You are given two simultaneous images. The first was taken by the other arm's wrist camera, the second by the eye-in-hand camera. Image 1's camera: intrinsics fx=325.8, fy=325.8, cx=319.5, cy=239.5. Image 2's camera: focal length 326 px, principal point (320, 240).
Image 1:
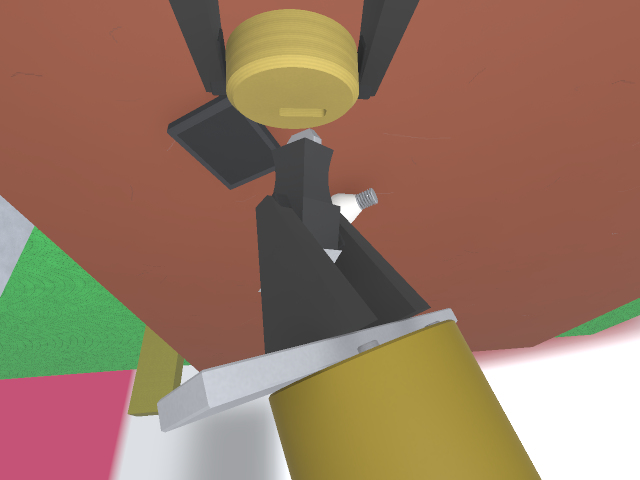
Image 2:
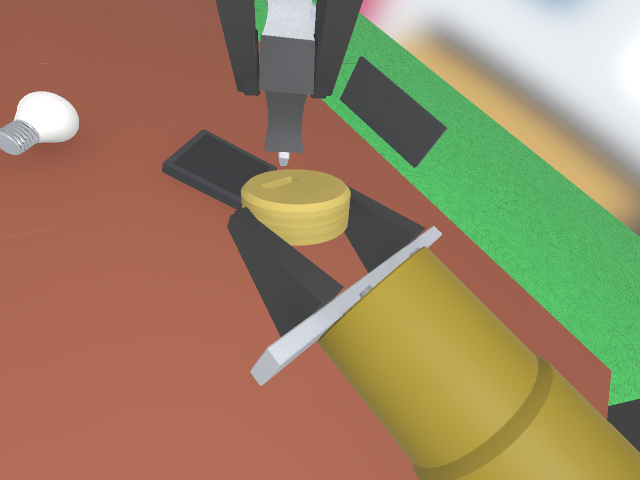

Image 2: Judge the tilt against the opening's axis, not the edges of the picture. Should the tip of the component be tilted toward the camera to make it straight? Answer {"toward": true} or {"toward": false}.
{"toward": false}
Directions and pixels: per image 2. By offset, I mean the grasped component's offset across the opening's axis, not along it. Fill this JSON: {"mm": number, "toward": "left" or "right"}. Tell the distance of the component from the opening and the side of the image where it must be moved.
{"mm": 1.4, "toward": "left"}
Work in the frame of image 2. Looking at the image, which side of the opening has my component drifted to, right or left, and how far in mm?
Right, 1.4 mm
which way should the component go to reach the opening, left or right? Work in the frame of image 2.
left
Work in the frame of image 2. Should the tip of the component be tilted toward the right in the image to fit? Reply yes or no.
yes
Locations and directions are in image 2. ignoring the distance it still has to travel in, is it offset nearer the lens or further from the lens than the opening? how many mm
nearer the lens, 1.1 mm
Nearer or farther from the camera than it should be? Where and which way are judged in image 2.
nearer
